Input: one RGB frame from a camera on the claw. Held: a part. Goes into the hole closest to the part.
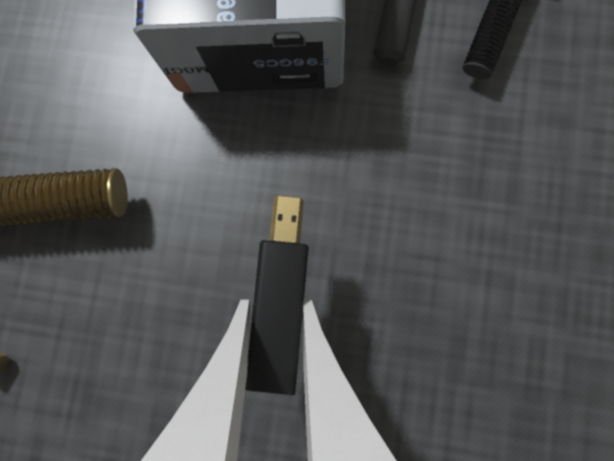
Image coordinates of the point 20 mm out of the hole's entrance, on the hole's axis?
(288, 108)
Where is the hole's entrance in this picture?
(288, 39)
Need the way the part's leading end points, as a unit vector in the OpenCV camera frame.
[0.10, -0.98, 0.16]
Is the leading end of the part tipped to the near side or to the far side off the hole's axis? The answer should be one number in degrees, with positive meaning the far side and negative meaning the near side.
-1
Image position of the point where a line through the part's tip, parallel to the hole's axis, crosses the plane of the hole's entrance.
(288, 40)
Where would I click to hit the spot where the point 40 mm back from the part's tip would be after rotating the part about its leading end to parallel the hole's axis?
(289, 354)
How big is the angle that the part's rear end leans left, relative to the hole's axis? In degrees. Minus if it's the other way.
6
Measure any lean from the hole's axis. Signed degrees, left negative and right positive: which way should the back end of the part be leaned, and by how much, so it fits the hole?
+6°
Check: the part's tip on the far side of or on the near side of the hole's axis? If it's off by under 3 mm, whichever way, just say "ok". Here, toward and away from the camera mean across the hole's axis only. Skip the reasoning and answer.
ok
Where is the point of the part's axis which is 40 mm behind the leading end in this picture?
(273, 353)
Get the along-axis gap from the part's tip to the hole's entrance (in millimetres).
45 mm
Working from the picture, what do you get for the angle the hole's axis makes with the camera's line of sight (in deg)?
64°
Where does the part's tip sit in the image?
(289, 198)
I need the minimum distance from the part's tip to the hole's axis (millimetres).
1 mm
